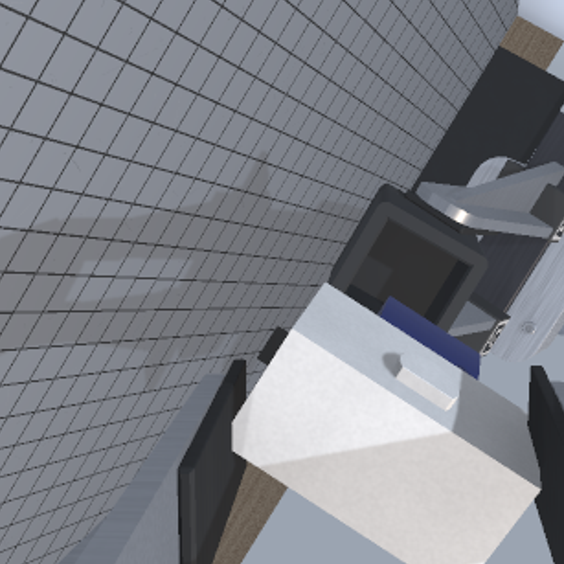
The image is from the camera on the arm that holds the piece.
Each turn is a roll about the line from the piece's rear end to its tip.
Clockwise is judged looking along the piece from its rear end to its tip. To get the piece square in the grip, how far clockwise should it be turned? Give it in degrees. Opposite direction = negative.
-31.0
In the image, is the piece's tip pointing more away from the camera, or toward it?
Away
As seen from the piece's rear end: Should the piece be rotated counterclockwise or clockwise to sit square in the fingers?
Counterclockwise
